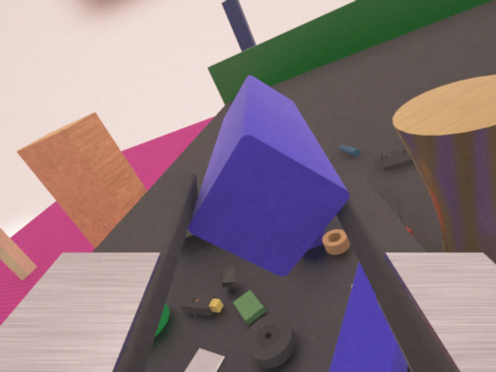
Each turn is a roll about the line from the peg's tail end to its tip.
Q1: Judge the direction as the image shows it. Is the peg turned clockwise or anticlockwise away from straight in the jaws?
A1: clockwise

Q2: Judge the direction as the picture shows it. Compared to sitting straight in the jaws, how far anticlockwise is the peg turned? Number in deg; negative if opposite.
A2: -30

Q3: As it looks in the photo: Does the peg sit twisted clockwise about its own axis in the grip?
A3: yes

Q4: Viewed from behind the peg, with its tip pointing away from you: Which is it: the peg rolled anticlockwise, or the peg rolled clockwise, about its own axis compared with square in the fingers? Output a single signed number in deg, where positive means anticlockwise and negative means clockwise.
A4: -30
